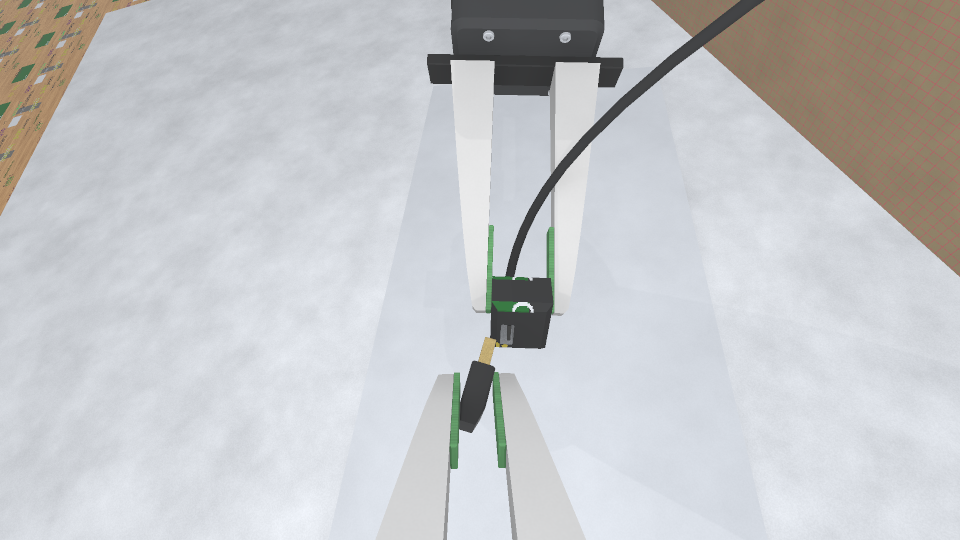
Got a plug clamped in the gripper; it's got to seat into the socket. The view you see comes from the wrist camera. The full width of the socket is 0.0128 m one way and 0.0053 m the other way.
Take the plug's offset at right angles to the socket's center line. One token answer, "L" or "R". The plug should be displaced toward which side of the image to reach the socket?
R

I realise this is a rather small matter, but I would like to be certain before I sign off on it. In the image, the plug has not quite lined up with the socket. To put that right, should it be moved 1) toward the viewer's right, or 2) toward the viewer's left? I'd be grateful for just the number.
1

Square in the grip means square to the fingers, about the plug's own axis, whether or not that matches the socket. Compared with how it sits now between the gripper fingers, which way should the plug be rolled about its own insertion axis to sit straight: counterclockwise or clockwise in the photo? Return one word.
counterclockwise

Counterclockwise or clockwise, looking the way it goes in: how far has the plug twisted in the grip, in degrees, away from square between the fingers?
clockwise, 7 degrees

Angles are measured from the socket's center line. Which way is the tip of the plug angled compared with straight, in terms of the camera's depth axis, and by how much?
Toward the camera, 9°

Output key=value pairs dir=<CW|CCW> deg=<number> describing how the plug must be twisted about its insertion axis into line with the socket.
dir=CCW deg=9

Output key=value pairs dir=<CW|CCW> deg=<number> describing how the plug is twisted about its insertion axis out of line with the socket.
dir=CW deg=9

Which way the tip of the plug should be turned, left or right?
It should be turned to the left.

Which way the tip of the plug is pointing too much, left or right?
It points too much to the right.
